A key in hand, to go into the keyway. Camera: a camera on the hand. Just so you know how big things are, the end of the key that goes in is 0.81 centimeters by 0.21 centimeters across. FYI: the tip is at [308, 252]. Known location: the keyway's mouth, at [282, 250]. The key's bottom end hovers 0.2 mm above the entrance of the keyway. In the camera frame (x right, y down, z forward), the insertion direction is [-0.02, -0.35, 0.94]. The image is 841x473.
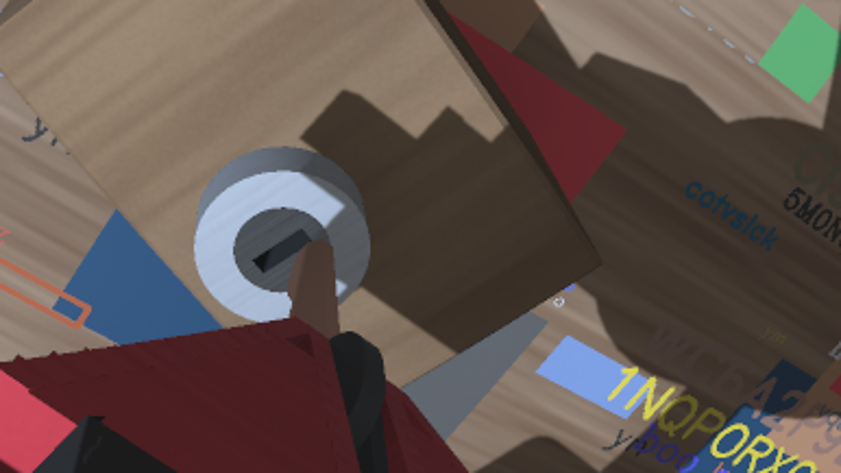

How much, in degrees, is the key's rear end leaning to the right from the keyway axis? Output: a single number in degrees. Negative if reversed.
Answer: -1
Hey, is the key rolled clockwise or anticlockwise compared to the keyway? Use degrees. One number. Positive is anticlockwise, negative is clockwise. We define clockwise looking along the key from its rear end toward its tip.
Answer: 14
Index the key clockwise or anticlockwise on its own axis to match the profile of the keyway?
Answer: clockwise
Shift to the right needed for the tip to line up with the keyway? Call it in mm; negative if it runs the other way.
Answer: -4
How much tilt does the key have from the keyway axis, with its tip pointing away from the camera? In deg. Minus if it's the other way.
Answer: 2
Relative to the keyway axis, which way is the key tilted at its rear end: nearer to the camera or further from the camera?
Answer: nearer
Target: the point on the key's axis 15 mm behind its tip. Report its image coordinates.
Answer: [310, 305]
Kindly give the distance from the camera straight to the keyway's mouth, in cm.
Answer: 15.9 cm
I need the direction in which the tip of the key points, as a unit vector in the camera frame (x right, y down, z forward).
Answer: [0.00, -0.32, 0.95]
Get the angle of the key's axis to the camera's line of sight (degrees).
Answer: 28°
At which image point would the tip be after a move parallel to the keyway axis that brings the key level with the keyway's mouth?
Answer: [308, 251]
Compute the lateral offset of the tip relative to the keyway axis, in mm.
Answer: 4 mm
